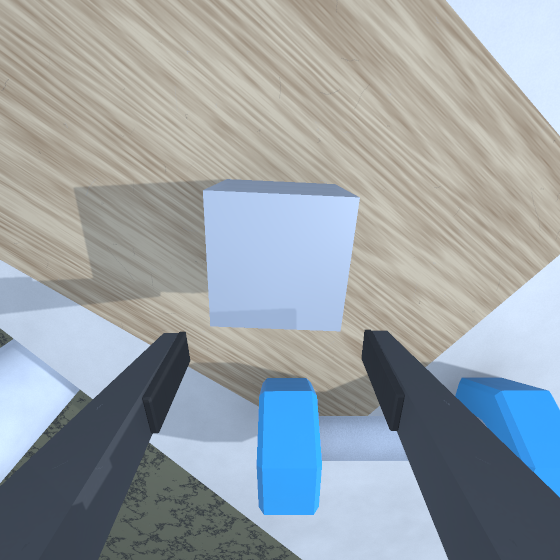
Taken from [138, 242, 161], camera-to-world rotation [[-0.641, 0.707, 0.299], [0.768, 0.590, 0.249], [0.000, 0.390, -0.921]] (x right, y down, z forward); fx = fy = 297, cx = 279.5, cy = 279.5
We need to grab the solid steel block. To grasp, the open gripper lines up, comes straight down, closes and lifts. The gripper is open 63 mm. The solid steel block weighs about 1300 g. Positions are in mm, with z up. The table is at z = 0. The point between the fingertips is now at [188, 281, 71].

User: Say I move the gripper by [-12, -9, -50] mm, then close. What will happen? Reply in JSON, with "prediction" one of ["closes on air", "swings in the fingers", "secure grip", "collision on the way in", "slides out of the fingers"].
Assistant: {"prediction": "secure grip"}

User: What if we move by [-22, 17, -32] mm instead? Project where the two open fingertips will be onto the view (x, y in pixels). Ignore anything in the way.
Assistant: [267, 294] and [406, 292]

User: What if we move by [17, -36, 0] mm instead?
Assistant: [75, 323] and [255, 321]

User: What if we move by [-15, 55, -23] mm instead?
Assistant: [321, 359] and [457, 357]

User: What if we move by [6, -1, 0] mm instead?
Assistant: [176, 354] and [347, 352]

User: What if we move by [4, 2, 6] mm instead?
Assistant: [182, 366] and [362, 364]

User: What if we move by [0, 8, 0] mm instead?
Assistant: [207, 357] and [377, 355]
